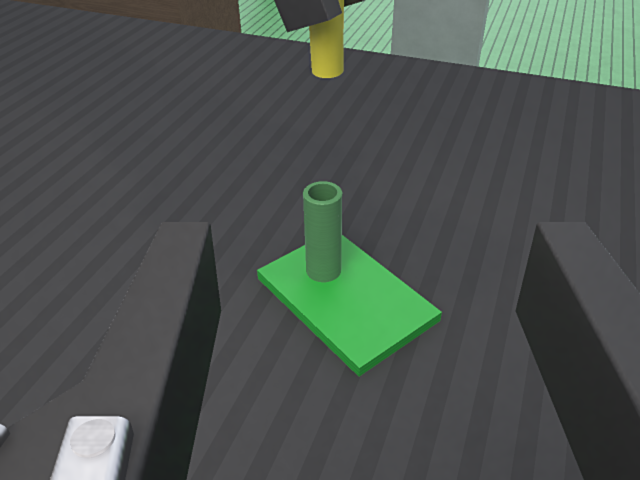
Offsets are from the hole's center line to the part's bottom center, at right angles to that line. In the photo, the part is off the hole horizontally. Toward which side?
The right side
